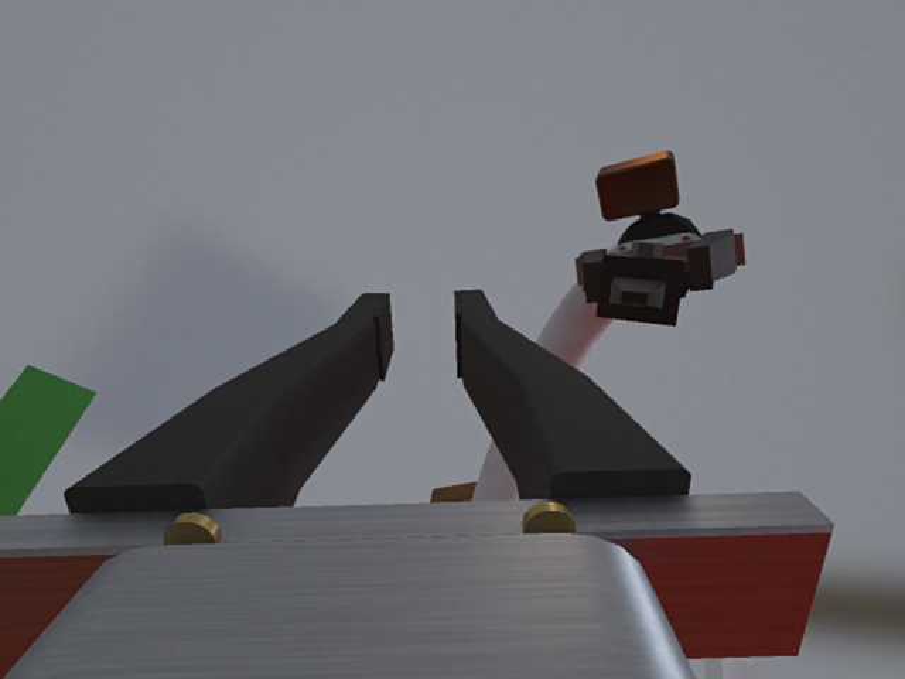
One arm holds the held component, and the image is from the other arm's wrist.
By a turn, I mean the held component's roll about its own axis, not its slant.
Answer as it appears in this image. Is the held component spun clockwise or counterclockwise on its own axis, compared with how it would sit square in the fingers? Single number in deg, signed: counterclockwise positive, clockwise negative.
-13
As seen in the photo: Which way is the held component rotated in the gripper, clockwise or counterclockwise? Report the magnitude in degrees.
Clockwise, 13 degrees
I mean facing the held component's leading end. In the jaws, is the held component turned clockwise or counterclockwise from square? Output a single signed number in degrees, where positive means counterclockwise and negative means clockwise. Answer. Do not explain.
-13
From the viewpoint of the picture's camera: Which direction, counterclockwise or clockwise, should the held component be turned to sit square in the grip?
Counterclockwise
